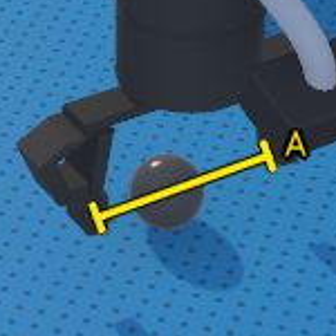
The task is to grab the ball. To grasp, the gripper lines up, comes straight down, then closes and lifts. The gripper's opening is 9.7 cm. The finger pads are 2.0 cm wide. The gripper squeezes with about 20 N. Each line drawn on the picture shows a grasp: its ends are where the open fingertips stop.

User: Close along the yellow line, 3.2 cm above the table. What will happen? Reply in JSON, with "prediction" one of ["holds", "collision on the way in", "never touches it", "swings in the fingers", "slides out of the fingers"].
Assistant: {"prediction": "slides out of the fingers"}
